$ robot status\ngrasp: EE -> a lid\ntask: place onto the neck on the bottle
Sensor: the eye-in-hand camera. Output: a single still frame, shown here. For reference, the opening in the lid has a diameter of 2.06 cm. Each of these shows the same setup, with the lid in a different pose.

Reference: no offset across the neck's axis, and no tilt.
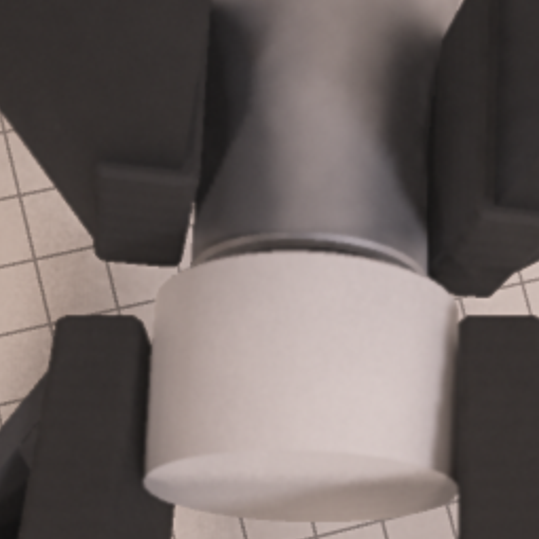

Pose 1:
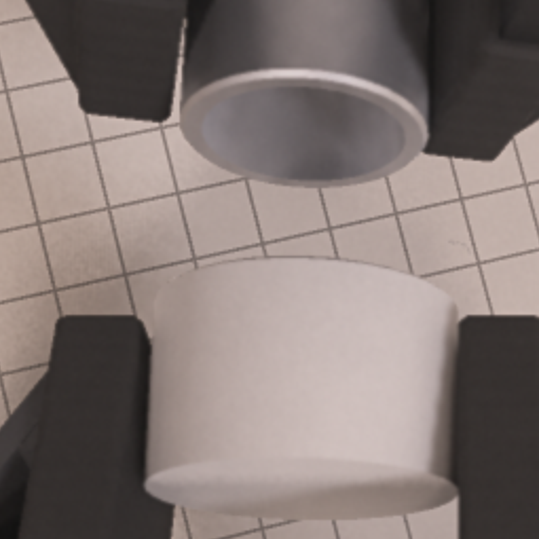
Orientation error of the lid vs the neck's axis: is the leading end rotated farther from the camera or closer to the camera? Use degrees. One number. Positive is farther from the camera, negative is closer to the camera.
-1
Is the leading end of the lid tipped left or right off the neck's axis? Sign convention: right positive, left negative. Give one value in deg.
0
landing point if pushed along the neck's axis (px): (312, 180)

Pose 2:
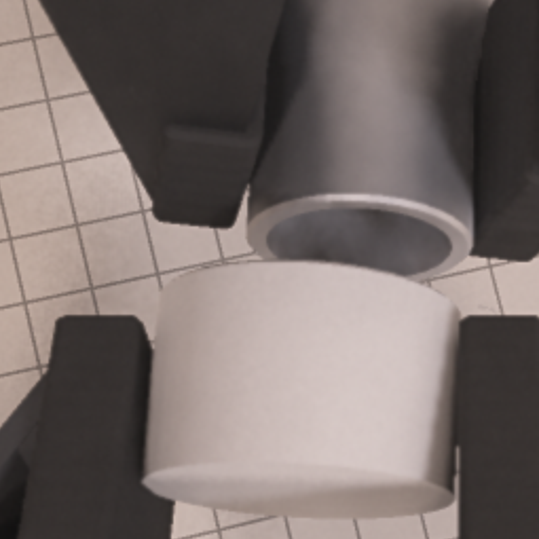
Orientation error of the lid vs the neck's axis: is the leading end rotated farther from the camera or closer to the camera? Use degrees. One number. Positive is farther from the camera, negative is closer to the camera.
-2
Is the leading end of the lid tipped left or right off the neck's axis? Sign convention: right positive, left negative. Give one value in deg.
+1
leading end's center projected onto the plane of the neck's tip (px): (315, 228)

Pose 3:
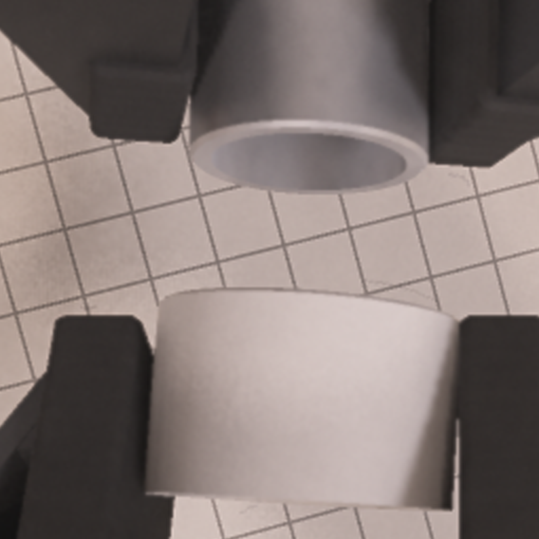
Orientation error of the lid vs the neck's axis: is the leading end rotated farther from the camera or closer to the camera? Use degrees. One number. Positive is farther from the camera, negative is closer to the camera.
-2
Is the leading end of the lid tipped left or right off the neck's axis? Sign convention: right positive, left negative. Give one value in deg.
+3
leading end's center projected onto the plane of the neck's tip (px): (314, 166)

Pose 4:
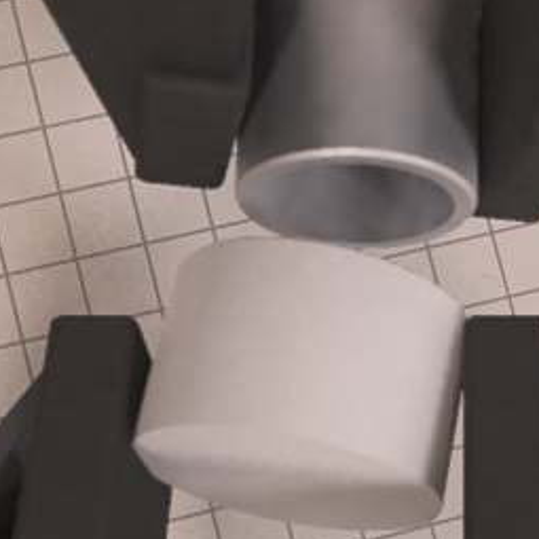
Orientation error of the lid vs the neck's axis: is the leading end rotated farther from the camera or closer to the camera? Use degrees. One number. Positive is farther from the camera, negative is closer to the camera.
+5
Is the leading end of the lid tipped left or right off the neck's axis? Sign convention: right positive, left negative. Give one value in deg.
+9
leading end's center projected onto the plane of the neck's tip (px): (326, 227)

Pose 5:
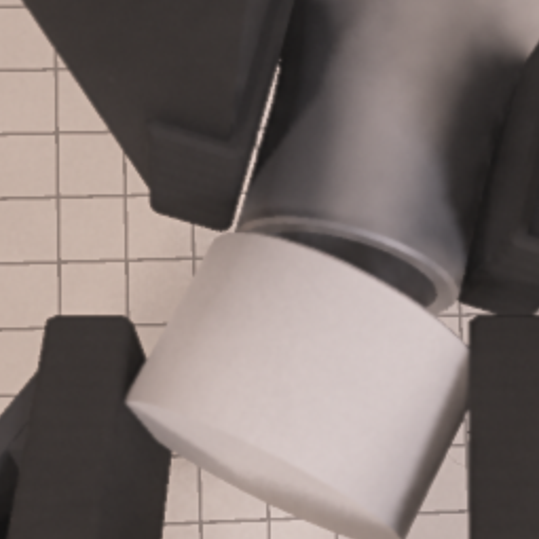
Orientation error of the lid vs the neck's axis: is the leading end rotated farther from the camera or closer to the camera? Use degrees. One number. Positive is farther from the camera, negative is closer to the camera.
-2
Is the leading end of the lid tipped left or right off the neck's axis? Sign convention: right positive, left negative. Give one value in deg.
+12
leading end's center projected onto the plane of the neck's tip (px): (359, 270)

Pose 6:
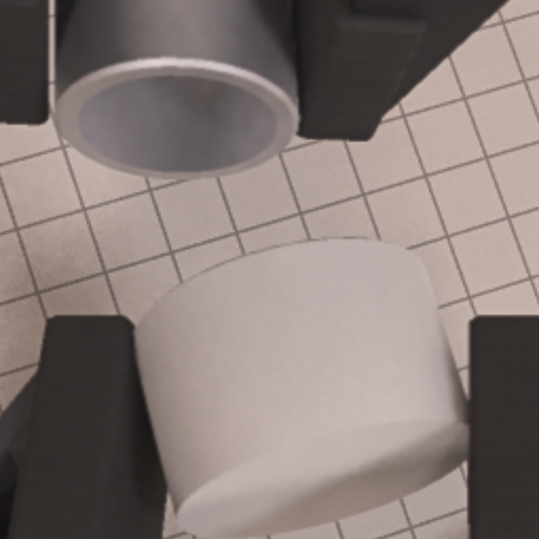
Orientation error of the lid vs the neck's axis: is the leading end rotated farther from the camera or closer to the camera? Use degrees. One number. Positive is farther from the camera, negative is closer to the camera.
+3
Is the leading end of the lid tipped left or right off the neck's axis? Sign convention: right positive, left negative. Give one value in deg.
-12
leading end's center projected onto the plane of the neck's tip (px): (273, 151)
